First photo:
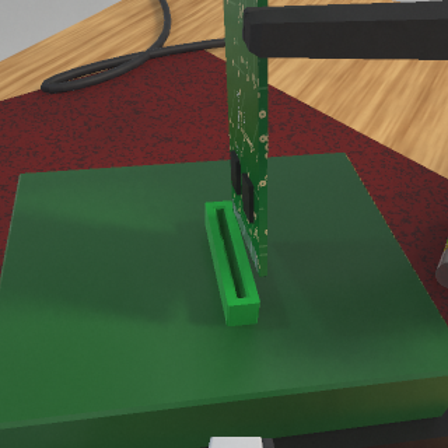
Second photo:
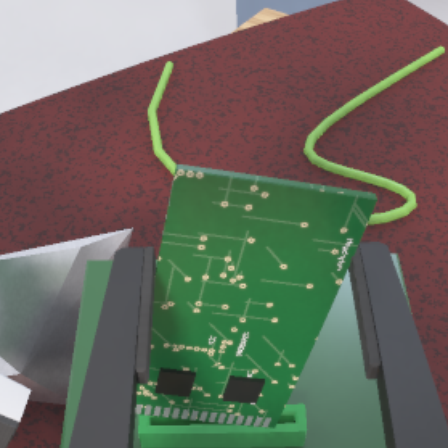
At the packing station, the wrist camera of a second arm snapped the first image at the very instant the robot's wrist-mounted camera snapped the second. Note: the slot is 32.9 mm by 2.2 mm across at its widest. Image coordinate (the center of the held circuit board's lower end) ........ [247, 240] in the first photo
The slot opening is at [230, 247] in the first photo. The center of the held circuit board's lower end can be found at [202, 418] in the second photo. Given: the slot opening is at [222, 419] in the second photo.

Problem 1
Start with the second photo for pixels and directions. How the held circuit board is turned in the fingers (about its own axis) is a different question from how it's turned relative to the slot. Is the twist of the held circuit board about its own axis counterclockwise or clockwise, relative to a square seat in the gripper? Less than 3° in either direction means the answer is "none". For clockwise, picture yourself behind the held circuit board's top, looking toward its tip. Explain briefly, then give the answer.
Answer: Across its tip, its midline runs from [128, 410] to [274, 425]
Square in the fingers, that would run from [128, 410] to [274, 426]
So it's rolled about 0°
So: none
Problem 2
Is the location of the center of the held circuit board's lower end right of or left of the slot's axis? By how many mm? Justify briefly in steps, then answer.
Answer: Tip at [202, 418], slot at [222, 419]
Gap along the axis ≈ 5.7 mm
Pushed straight in, it lands at [203, 431]
Its miss has a component of 19.8 px left
Scale that way ≈ 4.45 px/mm
Offset = 19.8 / 4.45 = 4.4 mm
So: left, 4.4 mm
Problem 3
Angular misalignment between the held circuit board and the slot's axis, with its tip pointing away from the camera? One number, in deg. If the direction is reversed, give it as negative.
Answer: -3
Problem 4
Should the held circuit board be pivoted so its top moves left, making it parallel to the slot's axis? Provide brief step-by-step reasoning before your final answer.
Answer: Tip at [202, 418]
50 mm back along its center line: [256, 253]
If it were straight, that would be at [194, 261]
The difference has a component of 63.4 px right
At about 6.01 px/mm, that's 63.4 / 6.01 = 10.5 mm
Its top leans asin(10.5 / 50) = 12° that way, so its tip points left
So: yes
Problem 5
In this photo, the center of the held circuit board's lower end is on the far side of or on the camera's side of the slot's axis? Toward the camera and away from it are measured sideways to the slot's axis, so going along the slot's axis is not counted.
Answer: camera's side
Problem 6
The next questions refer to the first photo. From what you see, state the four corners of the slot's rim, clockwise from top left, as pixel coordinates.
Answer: [215, 207], [223, 206], [247, 295], [237, 296]
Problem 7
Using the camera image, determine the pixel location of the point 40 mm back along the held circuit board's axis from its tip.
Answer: [243, 37]
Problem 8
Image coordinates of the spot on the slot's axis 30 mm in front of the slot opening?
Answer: [236, 129]
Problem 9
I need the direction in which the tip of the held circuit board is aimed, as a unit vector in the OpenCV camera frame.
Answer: [0.06, 0.77, 0.63]
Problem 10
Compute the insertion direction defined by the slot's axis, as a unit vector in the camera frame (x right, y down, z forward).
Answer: [-0.02, 0.63, 0.78]
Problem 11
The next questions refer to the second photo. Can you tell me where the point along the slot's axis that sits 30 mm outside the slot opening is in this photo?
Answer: [221, 339]
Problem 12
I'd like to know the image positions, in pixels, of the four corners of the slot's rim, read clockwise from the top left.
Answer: [150, 415], [294, 413], [295, 421], [149, 423]
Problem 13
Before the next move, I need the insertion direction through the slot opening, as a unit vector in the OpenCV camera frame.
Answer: [0.09, 0.70, 0.71]
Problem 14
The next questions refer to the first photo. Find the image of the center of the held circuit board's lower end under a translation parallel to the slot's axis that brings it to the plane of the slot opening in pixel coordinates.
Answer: [246, 258]
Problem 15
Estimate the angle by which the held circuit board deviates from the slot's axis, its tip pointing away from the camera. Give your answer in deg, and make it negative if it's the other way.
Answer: -11
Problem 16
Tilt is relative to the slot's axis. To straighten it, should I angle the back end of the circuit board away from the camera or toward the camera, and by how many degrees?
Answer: Toward the camera, 11 degrees
